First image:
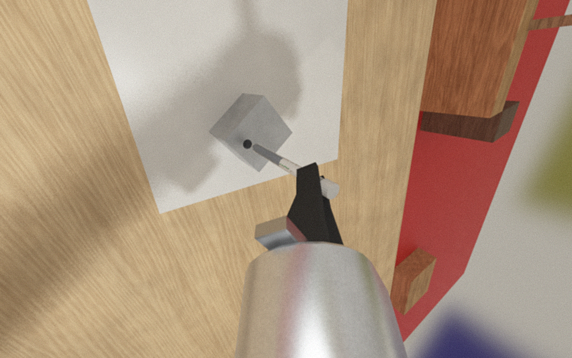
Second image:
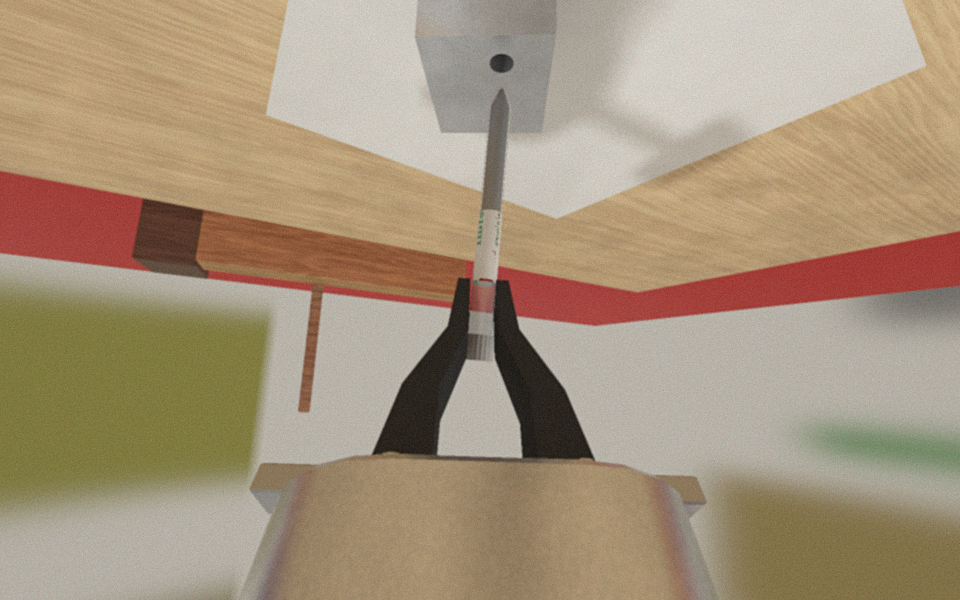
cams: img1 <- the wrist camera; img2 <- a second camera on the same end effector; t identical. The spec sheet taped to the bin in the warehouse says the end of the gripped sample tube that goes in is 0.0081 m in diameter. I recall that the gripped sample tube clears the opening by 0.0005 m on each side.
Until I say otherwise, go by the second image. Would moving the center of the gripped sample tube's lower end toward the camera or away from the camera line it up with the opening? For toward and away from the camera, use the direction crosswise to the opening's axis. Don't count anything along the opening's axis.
toward

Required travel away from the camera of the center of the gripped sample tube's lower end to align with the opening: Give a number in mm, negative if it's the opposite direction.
-0.8

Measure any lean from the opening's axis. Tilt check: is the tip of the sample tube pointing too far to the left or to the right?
right

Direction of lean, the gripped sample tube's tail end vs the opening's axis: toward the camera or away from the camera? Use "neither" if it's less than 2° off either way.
neither

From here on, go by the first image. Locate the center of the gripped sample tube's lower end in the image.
(252, 145)

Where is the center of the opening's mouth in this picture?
(247, 144)

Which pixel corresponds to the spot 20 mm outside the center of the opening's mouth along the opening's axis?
(257, 149)

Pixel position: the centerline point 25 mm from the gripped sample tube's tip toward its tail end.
(266, 153)

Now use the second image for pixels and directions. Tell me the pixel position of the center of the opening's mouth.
(501, 63)

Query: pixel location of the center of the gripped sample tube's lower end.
(501, 88)

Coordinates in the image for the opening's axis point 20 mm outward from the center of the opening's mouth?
(499, 111)

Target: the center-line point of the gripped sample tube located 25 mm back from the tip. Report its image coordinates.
(496, 149)

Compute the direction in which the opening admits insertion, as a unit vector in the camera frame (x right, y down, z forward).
[0.04, -0.99, 0.16]

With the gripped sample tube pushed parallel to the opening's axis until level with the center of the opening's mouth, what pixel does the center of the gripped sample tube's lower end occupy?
(502, 65)

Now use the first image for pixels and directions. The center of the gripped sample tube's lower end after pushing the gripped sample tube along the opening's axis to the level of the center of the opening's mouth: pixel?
(247, 143)
